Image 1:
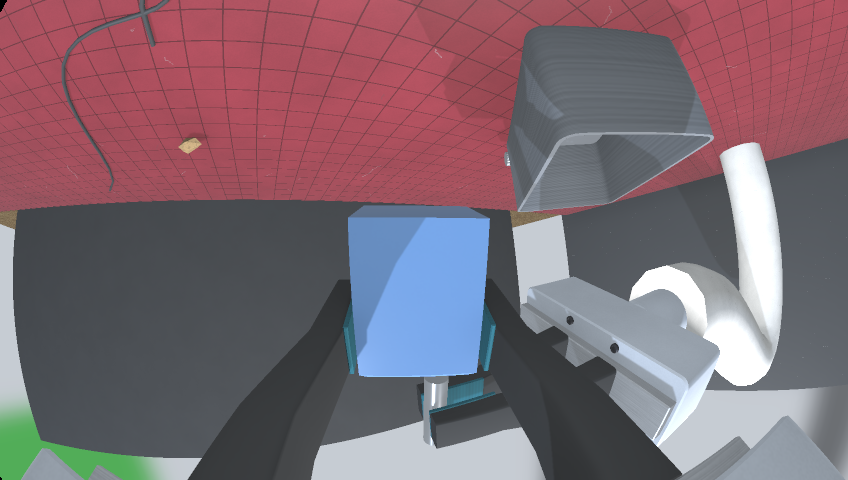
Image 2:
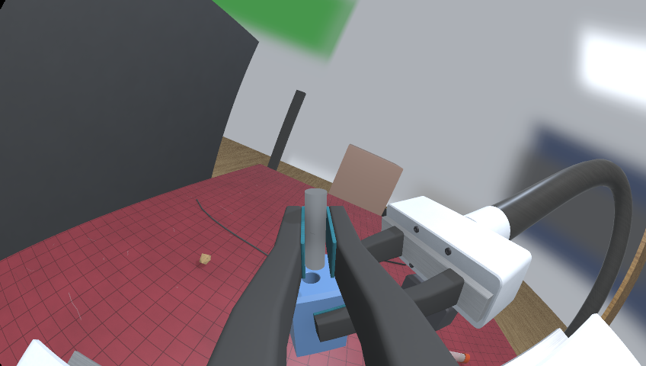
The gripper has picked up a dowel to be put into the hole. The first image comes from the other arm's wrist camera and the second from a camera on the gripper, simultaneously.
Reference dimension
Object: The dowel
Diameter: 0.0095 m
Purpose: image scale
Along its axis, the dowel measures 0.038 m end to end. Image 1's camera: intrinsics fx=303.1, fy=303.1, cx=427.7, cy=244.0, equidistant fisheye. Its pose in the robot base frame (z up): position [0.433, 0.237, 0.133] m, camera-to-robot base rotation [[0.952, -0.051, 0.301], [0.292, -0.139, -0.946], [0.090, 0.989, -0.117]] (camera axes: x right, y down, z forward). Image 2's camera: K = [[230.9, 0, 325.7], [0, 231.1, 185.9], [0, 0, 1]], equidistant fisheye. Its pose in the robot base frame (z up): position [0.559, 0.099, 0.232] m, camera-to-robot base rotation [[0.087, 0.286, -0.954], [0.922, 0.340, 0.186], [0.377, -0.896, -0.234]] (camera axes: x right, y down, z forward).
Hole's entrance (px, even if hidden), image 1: (424, 350)
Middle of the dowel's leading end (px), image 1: (436, 376)
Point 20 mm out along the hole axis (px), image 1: (423, 390)
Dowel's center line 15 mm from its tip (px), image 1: (435, 404)
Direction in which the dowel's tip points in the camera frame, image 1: [0.02, -0.97, -0.22]
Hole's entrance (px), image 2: (310, 277)
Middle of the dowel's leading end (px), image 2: (315, 264)
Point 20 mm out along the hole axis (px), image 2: (310, 245)
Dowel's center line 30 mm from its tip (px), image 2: (315, 208)
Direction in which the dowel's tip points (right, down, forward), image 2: [-0.03, 0.96, 0.28]
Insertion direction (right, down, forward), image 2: [-0.03, 0.96, 0.28]
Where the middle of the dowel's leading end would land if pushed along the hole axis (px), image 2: (314, 282)
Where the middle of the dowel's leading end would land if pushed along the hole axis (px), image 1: (437, 351)
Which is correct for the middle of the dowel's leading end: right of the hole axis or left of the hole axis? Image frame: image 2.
Right
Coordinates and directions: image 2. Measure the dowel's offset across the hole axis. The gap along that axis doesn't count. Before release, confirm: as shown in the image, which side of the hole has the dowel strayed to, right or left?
Right
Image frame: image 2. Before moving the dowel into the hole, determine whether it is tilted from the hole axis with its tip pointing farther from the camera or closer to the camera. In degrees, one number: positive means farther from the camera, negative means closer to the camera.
0
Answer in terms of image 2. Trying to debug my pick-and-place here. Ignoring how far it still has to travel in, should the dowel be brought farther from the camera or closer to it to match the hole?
Farther
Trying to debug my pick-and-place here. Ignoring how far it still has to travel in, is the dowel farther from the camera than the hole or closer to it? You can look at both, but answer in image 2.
Closer
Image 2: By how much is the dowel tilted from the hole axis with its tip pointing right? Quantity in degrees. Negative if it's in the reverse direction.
0
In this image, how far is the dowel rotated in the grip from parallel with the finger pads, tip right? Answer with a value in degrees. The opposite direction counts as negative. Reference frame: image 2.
0
